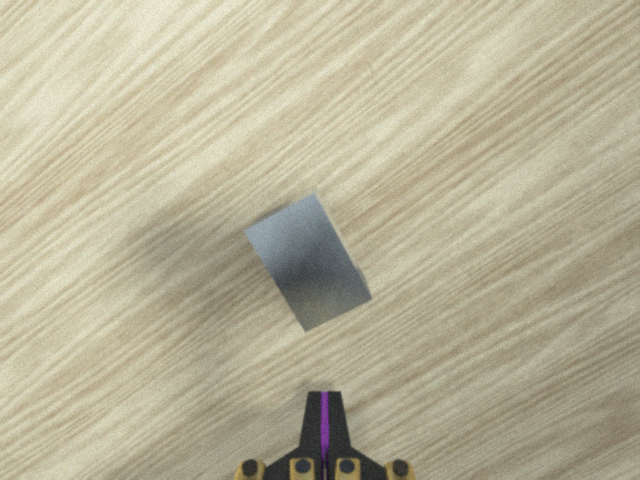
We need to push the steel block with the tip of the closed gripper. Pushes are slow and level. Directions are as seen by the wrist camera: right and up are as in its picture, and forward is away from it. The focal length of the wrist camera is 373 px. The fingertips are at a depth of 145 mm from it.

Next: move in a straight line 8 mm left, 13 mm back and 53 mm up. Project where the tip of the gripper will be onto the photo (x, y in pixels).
(303, 287)

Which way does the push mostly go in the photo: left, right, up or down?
up

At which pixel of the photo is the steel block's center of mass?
(310, 256)

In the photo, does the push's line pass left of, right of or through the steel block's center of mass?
Left of it

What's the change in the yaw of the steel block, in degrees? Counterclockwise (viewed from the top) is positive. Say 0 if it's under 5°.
-17

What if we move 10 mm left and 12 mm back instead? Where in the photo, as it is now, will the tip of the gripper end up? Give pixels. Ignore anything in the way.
(297, 433)

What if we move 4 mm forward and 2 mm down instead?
(324, 417)

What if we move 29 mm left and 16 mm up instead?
(249, 375)

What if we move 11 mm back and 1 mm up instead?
(325, 429)

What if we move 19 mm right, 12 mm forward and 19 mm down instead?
(369, 449)
